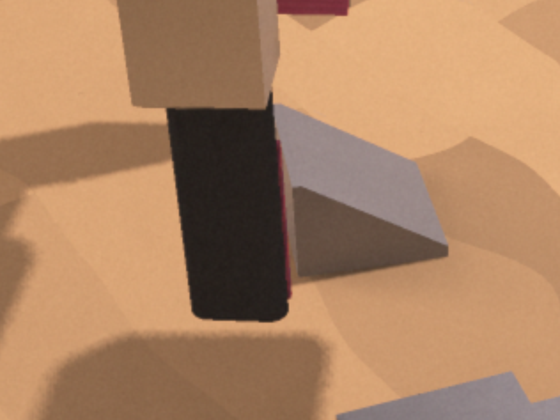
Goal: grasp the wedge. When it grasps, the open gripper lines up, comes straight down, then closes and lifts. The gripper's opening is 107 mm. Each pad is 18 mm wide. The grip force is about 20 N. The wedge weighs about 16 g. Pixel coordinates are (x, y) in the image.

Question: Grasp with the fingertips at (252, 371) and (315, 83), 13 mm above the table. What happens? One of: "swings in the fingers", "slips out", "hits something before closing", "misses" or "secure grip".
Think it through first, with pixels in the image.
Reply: Way in: clear.
The fingers overlap it by 12 mm from their tips.
Width at the pads: 37 mm
Once gripped, the pads press on it about 10° from head-on.
Weight: about 16 g
Center of mass: (339, 194), 10 mm horizontally from the middle of where it's gripped
The pads can hold that.
Answer: secure grip
